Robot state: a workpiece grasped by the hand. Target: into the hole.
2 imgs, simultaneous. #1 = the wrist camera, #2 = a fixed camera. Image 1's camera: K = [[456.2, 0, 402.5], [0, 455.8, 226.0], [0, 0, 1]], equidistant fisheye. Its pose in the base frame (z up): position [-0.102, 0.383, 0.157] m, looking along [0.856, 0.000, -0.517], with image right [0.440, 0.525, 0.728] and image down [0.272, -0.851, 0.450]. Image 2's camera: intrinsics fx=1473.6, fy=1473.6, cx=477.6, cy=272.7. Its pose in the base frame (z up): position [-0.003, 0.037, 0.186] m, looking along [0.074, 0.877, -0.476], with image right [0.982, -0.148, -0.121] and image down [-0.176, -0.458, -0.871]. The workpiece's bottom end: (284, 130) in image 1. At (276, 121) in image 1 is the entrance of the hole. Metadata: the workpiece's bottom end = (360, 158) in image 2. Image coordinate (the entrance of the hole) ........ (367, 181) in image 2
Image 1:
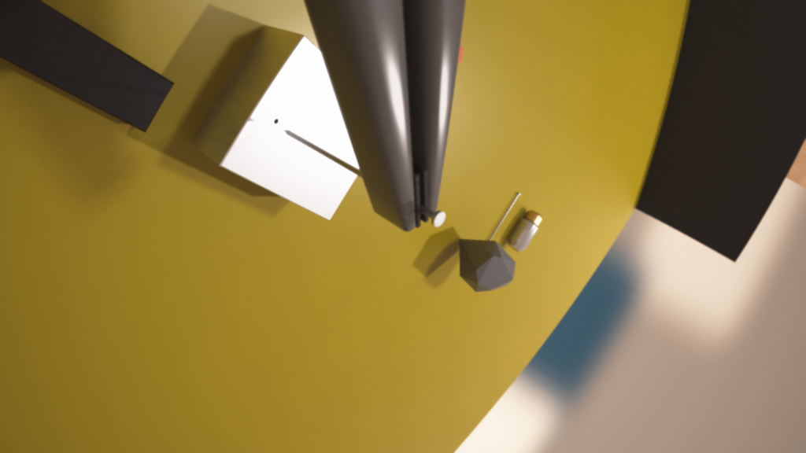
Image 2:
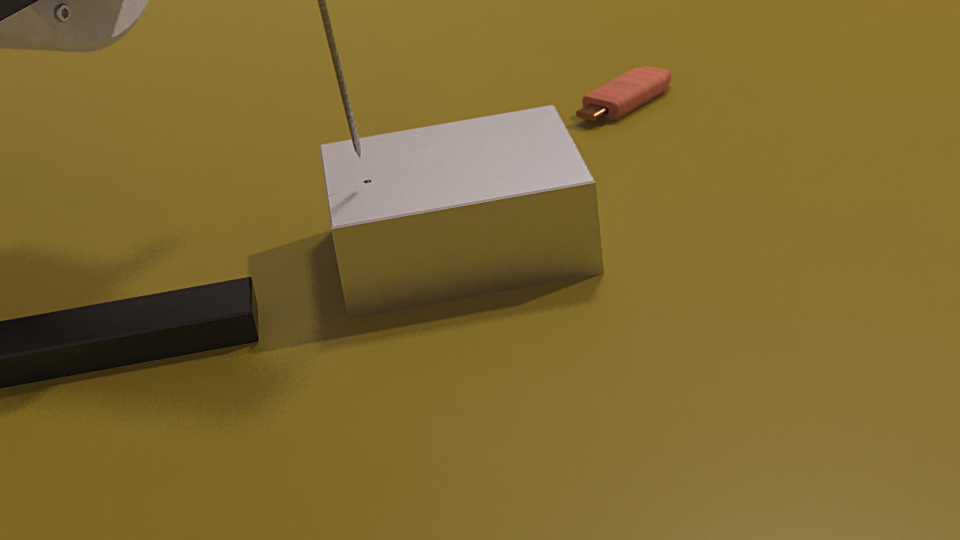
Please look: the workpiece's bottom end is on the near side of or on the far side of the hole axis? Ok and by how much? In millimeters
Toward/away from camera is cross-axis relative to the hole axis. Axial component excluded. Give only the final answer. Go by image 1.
near side, 1.0 mm
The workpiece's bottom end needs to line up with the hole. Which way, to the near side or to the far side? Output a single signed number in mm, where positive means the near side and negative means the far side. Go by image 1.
-1.0
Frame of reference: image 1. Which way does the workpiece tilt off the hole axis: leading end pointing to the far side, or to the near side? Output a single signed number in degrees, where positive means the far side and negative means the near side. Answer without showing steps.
4
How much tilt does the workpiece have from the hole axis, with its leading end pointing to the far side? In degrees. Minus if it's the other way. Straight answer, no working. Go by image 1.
4
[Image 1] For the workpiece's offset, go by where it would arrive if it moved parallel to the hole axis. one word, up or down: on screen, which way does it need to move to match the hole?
up
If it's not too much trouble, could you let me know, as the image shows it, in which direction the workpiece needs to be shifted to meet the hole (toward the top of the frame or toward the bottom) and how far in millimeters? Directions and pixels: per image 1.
Toward the top of the frame, 1.4 mm
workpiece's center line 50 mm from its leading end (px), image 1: (379, 184)
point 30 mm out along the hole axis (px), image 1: (328, 149)
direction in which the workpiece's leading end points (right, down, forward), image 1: [-0.70, -0.44, 0.57]
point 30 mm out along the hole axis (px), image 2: (348, 74)
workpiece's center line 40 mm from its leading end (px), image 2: (324, 12)
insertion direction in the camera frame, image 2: [0.12, 0.87, 0.48]
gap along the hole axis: 7.6 mm
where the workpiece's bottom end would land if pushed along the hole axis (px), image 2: (364, 184)
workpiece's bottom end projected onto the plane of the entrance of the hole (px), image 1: (272, 123)
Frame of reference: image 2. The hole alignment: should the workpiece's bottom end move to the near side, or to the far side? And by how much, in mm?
far side, 1.5 mm
